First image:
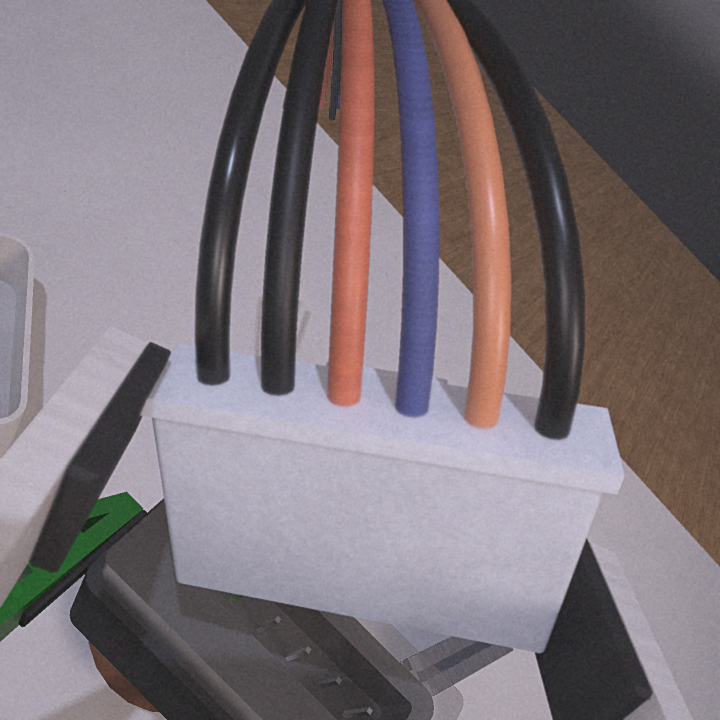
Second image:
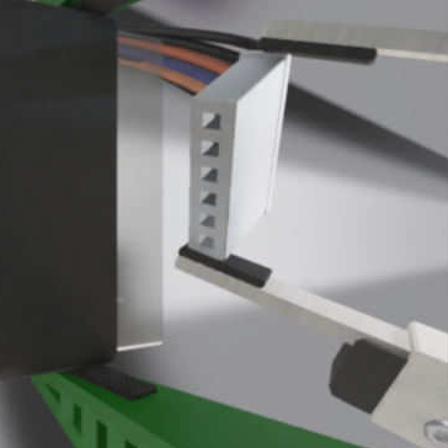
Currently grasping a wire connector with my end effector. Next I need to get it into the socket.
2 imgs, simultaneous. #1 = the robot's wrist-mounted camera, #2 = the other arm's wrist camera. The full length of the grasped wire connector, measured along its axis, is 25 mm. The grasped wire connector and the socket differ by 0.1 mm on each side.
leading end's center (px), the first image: x=360, y=584
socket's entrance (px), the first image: x=296, y=633
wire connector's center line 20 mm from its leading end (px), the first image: x=373, y=443
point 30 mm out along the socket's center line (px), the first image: x=400, y=587
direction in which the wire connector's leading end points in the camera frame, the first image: [-0.06, 0.84, 0.54]
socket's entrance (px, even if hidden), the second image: x=117, y=195
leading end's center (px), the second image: x=208, y=186
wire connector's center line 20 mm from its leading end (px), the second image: x=249, y=145
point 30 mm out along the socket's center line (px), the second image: x=225, y=197
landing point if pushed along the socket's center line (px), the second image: x=118, y=183
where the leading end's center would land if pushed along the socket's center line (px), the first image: x=284, y=622
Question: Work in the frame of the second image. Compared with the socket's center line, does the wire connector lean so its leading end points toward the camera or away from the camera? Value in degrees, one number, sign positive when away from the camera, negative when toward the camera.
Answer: -12
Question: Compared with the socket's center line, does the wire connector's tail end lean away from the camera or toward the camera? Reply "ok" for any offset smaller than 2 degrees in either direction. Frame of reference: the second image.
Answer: away
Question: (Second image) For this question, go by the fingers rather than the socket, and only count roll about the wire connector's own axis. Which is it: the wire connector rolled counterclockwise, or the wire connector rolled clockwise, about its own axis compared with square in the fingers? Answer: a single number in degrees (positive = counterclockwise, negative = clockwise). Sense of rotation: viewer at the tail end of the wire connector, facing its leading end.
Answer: -8
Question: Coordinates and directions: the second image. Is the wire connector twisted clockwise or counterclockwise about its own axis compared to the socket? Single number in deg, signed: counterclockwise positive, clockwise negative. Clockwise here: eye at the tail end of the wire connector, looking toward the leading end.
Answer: 21
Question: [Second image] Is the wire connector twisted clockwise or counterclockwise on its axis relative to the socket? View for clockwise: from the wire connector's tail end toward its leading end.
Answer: counterclockwise
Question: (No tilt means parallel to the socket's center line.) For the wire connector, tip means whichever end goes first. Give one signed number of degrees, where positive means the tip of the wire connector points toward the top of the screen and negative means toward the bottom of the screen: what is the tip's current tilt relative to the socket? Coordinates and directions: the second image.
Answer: -31
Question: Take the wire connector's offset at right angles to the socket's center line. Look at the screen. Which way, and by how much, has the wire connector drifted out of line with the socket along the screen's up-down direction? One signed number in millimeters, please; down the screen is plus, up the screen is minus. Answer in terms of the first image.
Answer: -1.9 mm
